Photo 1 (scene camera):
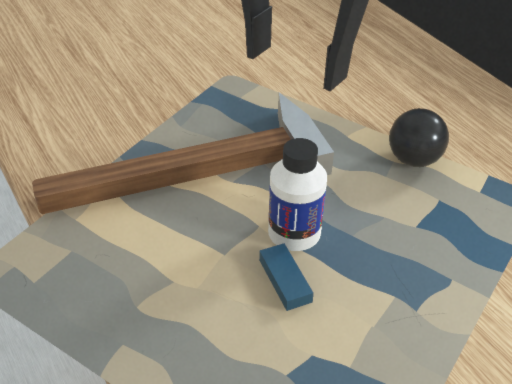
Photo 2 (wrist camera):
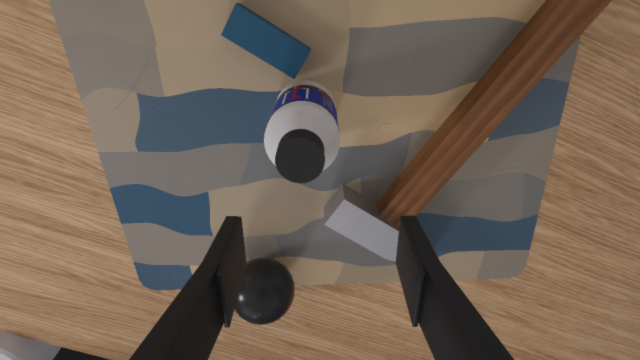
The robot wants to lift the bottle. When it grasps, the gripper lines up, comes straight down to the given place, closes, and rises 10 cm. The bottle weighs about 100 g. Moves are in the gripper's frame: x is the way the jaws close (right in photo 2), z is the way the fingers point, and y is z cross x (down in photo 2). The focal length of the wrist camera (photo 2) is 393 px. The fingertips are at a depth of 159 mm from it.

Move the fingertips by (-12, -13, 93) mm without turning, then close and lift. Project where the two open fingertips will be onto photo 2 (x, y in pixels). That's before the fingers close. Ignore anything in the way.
(249, 130) and (352, 130)

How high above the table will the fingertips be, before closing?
73 mm

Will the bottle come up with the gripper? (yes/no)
yes
